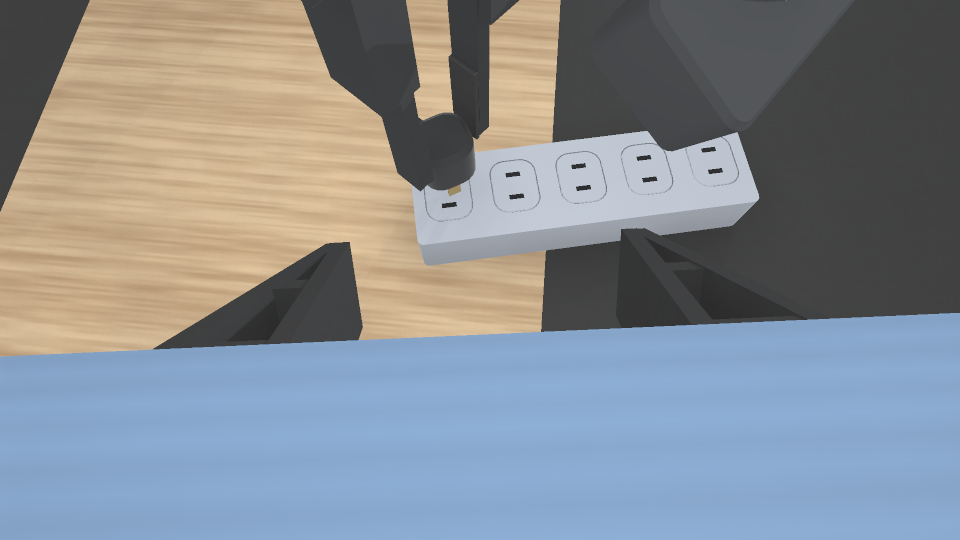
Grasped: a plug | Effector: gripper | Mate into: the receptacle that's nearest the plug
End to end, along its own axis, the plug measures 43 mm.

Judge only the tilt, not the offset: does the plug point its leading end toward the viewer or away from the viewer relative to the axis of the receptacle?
away
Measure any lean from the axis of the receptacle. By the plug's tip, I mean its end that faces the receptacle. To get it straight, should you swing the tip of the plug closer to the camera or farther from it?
closer
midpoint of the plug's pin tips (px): (449, 182)
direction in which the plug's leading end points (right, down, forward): [0.03, 0.29, 0.96]
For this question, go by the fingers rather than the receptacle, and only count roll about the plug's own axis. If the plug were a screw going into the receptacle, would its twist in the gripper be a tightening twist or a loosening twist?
It would be a tightening twist of 23 degrees.
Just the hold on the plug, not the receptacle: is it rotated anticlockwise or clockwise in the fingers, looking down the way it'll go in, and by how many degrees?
Clockwise, 23°
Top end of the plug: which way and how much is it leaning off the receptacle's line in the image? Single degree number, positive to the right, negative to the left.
-2°
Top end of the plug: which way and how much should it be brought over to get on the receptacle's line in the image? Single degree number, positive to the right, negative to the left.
2°
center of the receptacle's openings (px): (447, 193)
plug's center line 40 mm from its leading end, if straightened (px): (444, 137)
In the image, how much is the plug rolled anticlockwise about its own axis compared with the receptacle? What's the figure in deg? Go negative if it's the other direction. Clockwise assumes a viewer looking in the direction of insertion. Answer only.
17
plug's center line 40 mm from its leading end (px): (441, 141)
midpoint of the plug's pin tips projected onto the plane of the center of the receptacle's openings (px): (450, 188)
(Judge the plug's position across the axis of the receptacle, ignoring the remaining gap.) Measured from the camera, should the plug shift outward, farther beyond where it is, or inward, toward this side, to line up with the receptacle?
Inward
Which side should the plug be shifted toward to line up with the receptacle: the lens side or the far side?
the lens side
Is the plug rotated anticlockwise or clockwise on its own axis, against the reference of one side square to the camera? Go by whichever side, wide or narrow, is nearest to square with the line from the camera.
anticlockwise
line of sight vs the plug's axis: 26 degrees
